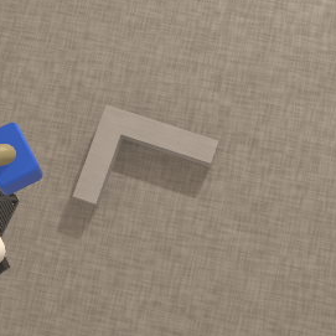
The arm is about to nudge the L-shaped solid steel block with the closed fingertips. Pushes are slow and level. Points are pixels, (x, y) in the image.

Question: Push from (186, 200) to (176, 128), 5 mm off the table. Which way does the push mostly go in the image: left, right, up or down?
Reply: up

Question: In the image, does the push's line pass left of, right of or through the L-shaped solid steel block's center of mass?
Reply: Right of it

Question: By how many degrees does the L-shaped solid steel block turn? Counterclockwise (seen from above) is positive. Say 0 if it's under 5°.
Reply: 27
